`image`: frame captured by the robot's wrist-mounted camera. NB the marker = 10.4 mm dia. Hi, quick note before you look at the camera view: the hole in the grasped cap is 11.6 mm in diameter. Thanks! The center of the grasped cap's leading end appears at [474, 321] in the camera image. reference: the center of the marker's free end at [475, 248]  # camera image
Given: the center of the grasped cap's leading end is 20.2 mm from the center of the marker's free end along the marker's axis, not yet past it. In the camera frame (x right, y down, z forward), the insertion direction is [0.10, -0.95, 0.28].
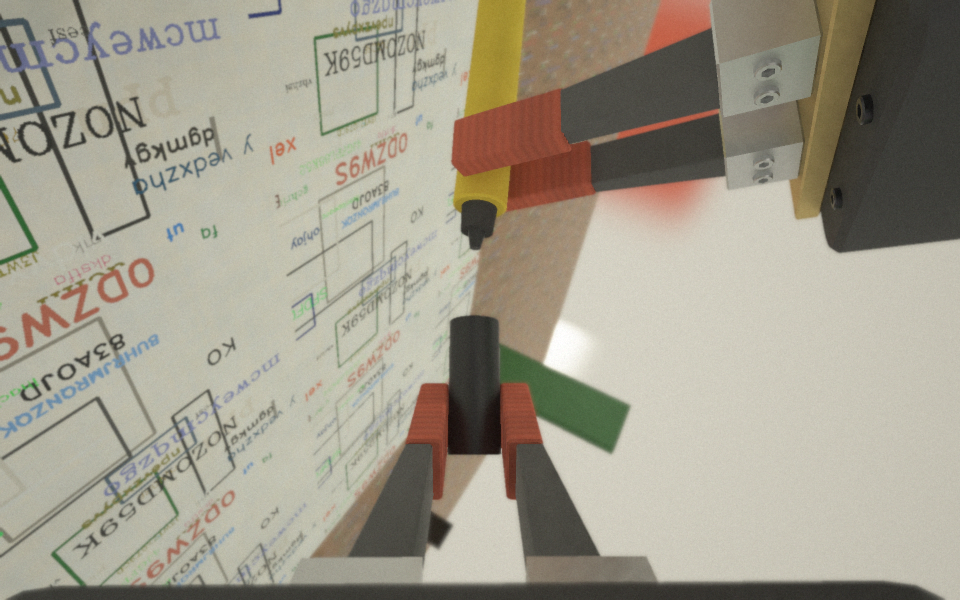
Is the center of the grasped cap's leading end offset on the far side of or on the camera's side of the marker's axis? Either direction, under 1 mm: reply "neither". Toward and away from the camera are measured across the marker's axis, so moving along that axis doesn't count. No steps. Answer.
far side
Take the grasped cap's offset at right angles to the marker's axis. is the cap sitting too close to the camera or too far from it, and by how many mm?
too far from the camera, 3 mm
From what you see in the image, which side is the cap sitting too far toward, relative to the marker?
The right
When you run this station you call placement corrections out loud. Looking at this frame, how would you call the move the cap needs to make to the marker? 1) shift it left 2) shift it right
1
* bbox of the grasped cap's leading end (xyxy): [449, 314, 499, 326]
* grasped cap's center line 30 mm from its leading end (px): [474, 433]
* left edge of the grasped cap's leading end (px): [449, 320]
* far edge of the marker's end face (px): [474, 250]
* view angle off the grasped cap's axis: 76.3 degrees
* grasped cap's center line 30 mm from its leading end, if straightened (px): [462, 433]
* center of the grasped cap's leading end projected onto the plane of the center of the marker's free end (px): [481, 252]
